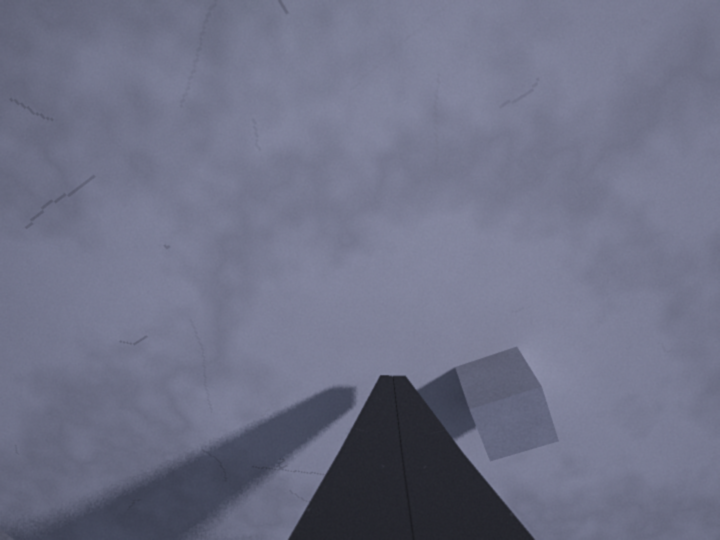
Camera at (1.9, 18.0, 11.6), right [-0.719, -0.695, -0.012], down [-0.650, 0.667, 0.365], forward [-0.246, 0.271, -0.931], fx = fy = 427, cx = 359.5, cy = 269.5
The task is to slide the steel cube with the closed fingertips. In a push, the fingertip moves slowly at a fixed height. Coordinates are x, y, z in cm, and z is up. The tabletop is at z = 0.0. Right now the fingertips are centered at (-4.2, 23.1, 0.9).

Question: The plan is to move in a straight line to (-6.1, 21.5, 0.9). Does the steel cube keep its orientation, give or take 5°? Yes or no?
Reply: No

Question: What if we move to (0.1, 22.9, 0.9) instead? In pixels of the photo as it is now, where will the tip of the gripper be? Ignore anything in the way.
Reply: (290, 290)

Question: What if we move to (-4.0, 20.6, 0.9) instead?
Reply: (450, 328)
